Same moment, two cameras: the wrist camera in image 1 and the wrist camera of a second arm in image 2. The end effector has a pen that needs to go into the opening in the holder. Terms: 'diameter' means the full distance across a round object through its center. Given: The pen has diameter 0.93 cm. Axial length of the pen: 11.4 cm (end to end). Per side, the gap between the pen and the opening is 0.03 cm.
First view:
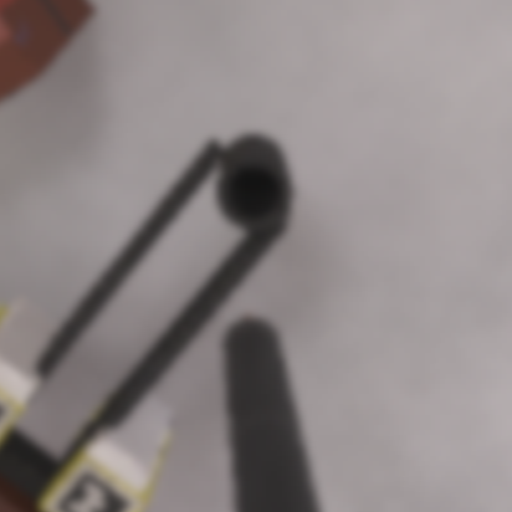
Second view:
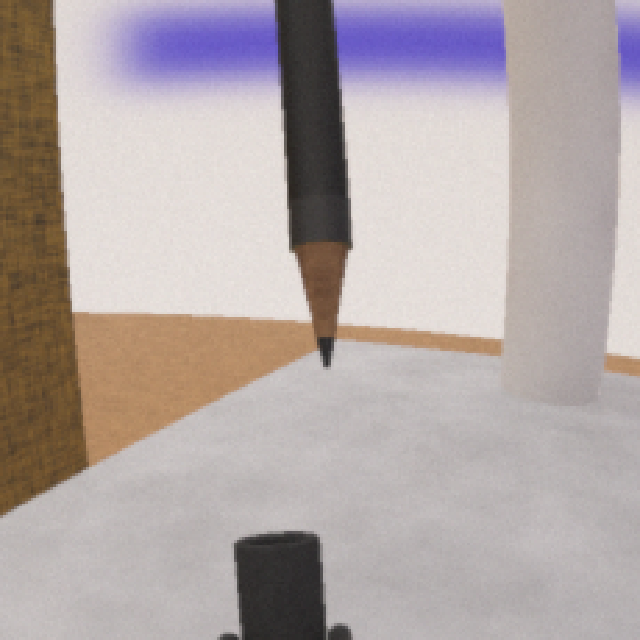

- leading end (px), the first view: (246, 315)
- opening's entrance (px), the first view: (254, 193)
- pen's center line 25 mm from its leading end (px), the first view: (253, 359)
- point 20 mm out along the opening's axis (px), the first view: (255, 210)
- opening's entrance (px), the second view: (276, 538)
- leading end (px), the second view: (326, 368)
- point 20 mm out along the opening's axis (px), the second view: (266, 417)
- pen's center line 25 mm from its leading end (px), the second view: (318, 202)
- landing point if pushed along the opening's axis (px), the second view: (340, 548)
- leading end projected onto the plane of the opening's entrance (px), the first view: (246, 282)
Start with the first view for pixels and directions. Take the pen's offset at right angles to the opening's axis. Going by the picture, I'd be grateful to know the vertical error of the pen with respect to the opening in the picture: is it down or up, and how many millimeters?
Down, 16.7 mm
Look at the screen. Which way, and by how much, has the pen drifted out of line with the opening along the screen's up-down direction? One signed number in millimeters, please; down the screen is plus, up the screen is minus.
+16.7 mm
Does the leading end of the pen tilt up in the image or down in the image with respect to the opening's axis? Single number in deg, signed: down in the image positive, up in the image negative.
-1.7
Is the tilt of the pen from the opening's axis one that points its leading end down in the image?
no
